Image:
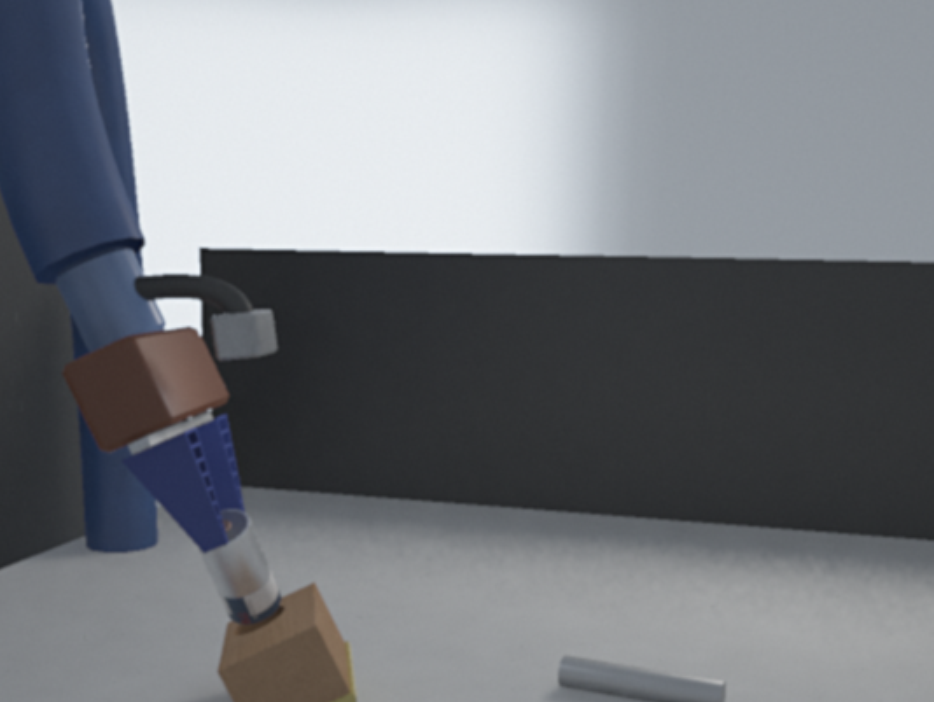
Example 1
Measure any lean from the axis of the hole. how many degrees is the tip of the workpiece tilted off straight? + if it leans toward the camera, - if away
-25°
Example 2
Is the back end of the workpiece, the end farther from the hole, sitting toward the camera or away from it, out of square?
Toward the camera
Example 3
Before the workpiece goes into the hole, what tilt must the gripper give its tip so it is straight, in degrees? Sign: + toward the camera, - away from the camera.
+25°
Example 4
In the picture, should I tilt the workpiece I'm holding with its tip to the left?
No
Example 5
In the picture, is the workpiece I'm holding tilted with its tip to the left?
Yes
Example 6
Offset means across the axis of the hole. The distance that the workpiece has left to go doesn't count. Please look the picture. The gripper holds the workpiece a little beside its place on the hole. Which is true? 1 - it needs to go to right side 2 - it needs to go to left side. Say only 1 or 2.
2
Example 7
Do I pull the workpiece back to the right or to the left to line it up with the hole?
left
